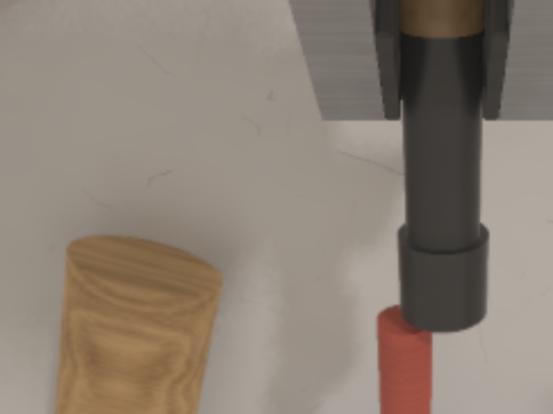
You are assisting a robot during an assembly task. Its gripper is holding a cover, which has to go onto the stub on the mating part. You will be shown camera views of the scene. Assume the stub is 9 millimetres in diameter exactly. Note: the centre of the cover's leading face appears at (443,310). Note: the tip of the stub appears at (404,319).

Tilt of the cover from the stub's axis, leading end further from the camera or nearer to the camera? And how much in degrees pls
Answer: 2° nearer
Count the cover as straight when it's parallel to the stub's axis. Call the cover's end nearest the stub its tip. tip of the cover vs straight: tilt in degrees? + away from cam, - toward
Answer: -2°
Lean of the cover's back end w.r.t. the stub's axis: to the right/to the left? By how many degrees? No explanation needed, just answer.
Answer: 1° left
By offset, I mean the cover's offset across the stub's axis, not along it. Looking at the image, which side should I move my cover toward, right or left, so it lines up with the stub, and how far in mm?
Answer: Left, 6 mm
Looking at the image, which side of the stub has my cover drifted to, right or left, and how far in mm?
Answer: Right, 6 mm
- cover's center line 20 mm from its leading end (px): (442,194)
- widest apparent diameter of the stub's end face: 56 px
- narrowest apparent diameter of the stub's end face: 31 px
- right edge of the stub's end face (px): (432,319)
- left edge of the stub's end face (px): (376,319)
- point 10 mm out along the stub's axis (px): (403,265)
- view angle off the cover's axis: 58°
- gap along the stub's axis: 2 mm
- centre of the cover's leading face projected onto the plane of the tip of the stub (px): (443,319)
